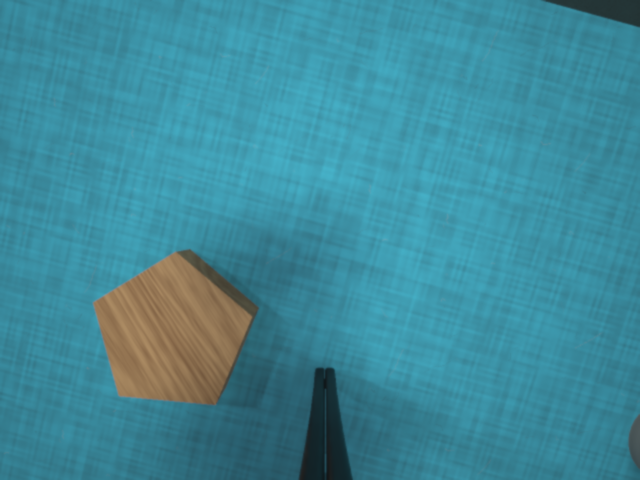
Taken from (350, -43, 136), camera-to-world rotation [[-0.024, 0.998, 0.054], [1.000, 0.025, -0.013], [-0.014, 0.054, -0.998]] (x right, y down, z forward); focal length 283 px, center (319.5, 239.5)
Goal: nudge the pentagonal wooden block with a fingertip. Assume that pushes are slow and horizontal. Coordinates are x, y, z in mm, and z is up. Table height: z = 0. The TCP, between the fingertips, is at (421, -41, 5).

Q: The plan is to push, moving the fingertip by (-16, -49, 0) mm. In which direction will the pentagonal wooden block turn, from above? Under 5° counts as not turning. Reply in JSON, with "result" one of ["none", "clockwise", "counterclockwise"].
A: {"result": "none"}
